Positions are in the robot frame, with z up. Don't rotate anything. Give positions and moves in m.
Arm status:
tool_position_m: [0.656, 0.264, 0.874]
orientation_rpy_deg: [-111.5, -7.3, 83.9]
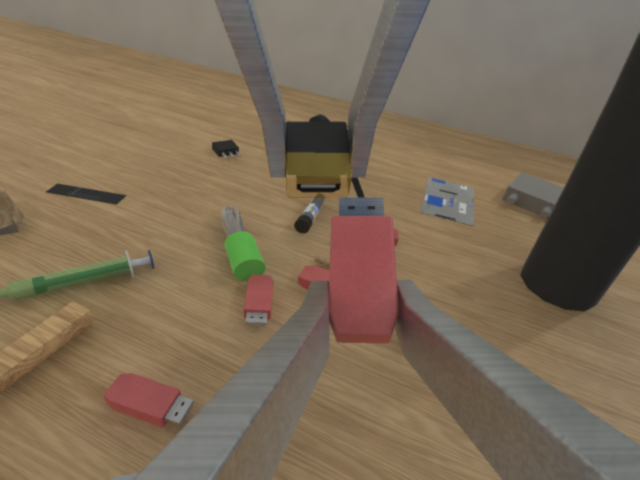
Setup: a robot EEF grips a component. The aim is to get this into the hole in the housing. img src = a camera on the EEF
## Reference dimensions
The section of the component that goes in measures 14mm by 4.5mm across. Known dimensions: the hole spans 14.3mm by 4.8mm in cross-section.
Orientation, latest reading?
[-111.5, -7.3, 83.9]
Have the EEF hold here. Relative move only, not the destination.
[0.000, 0.000, 0.000]
